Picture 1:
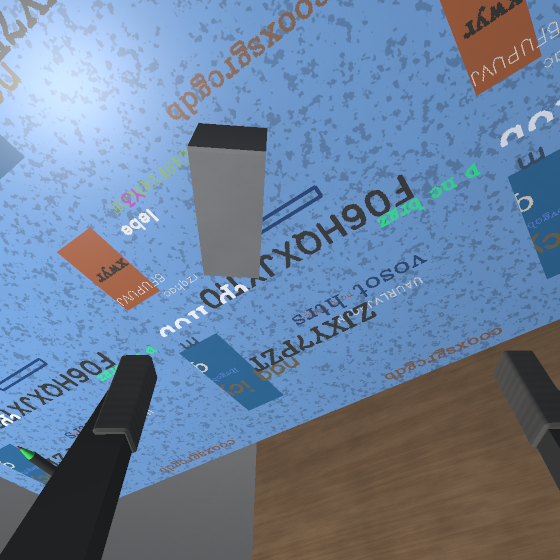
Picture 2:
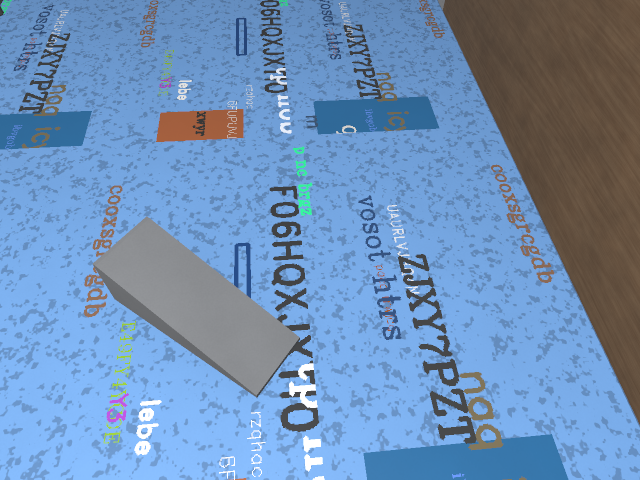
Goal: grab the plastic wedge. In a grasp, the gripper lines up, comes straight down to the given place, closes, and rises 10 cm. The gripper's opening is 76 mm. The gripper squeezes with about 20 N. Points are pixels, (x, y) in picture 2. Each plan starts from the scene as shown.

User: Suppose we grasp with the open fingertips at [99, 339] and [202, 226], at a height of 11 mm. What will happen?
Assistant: It's held firmly, and lifts cleanly.

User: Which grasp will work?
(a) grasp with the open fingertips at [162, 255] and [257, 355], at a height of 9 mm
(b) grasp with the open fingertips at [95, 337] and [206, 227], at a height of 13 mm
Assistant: (b)

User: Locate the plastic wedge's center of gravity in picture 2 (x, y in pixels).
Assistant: [181, 295]
